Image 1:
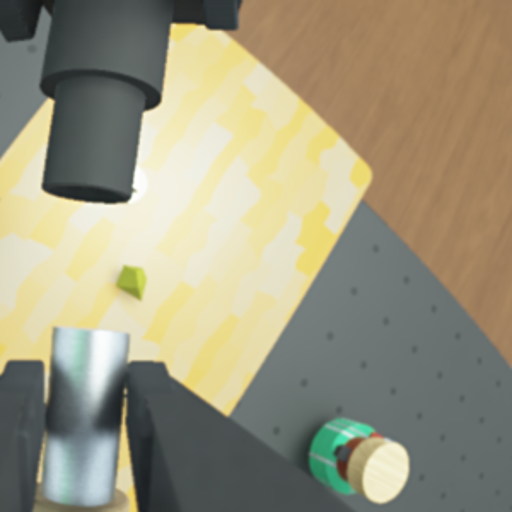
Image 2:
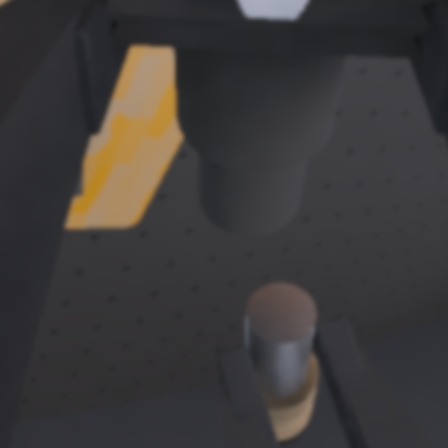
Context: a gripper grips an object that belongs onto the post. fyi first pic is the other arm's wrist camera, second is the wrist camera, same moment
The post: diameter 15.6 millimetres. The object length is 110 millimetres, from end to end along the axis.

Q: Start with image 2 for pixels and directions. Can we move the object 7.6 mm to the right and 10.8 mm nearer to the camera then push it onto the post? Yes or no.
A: No. Swing the object's back end 2° to the left, pivoting on its leading end. Then make that move, and guide it straight on.
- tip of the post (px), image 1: (91,329)
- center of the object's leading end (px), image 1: (86,194)
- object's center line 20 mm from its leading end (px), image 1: (98,111)
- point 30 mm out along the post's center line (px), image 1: (105,180)
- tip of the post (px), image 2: (281,312)
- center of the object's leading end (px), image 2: (249,195)
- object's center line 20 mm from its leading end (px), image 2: (254,127)
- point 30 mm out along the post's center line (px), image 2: (286,239)
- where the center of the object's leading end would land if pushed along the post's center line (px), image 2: (249,270)
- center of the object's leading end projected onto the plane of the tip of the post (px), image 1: (74,326)
